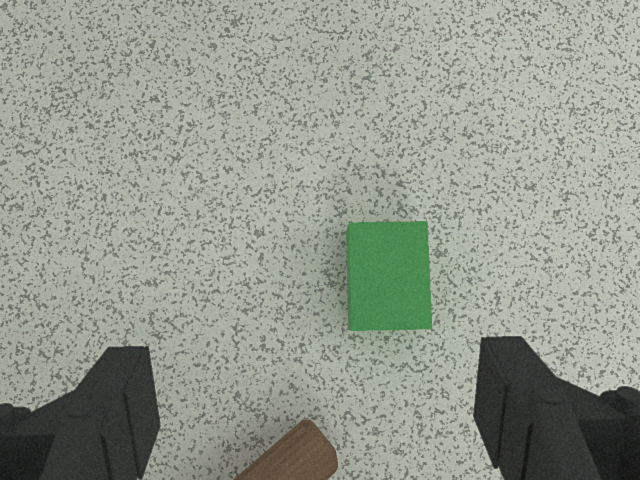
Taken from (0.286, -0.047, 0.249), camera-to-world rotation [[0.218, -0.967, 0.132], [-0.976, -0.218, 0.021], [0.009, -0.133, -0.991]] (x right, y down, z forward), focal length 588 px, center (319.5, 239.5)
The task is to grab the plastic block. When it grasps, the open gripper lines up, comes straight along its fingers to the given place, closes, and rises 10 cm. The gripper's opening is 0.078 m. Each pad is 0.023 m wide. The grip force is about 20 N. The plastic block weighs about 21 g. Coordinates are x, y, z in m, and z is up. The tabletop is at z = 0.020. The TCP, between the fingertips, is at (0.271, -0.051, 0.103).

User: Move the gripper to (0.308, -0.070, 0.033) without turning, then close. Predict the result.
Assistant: It's held firmly, and lifts cleanly.

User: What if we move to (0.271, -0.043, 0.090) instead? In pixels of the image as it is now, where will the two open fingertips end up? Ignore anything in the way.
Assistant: (139, 374) and (434, 366)
